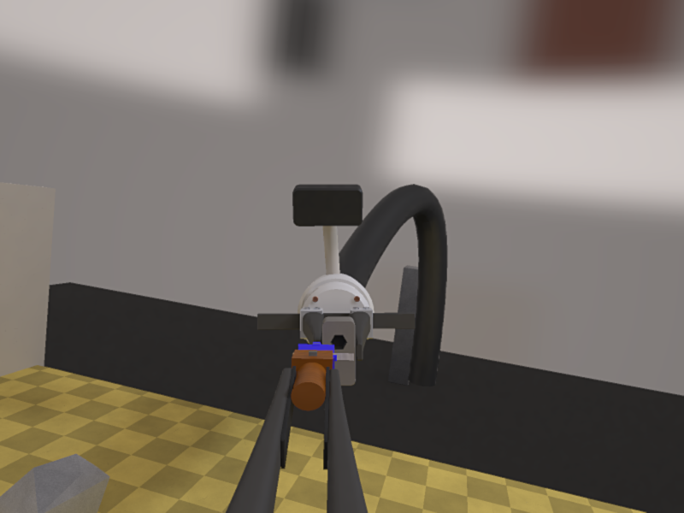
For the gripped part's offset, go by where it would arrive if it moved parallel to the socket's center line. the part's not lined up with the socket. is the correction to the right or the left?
to the right
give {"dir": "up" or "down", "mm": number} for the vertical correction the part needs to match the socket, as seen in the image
{"dir": "up", "mm": 1.8}
